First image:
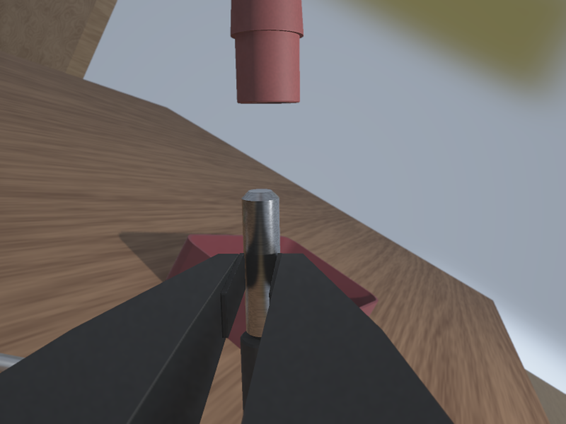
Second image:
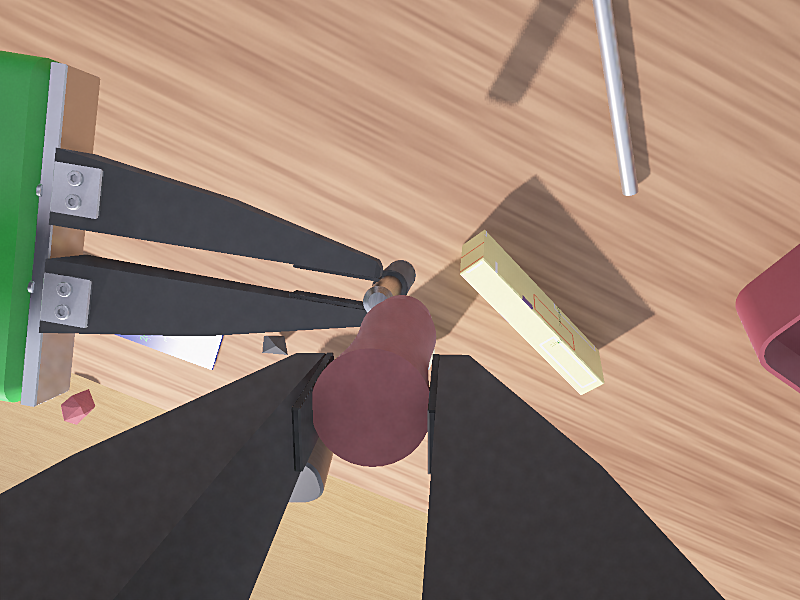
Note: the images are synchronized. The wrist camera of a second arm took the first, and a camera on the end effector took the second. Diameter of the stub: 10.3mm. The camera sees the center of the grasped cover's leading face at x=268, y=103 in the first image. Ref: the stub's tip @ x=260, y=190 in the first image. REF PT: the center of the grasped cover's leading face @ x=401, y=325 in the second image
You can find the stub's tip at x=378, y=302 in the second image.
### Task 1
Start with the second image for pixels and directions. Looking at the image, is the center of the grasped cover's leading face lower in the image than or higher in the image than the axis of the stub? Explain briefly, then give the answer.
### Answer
Leading end at x=401, y=325, stub at x=378, y=302
Gap along the axis ≈ 23.8 mm
Pushed straight on, it lands at x=407, y=313
Its miss has a component of 11.2 px toward the bottom of the picture
Scale that way ≈ 3.04 px/mm
Offset = 11.2 / 3.04 = 3.7 mm
Final answer: Lower
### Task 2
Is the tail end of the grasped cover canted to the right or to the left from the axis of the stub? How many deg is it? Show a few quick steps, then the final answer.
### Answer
Leading end at x=401, y=325
50 mm back along its center line: x=387, y=363
If it were straight, that would be at x=385, y=362
The difference has a component of 2.4 px to the right
At about 4.58 px/mm, that's 2.4 / 4.58 = 0.5 mm
Its tail end leans asin(0.5 / 50) = 1° that way, so its leading end points to the left
Final answer: Right, 1°
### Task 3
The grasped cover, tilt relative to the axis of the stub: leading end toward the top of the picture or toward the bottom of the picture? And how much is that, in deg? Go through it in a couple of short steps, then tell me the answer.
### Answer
Leading end at x=401, y=325
50 mm back along its center line: x=387, y=363
If it were straight, that would be at x=385, y=362
The difference has a component of 0.4 px toward the bottom of the picture
At about 4.51 px/mm, that's 0.4 / 4.51 = 0.1 mm
Its tail end leans asin(0.1 / 50) = 0° that way
Final answer: 0°
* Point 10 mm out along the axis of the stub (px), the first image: x=259, y=154
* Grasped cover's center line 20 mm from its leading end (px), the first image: x=266, y=29
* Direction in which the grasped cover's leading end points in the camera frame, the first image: [0.01, 0.98, 0.19]
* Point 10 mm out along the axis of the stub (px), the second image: x=374, y=306
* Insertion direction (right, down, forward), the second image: [0.06, -0.12, 0.99]
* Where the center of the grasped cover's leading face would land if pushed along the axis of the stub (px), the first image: x=270, y=185
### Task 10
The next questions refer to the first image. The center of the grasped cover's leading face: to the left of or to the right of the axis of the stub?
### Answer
Right
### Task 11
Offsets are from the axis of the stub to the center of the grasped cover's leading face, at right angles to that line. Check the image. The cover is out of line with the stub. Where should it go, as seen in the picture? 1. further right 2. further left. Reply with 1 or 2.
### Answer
2
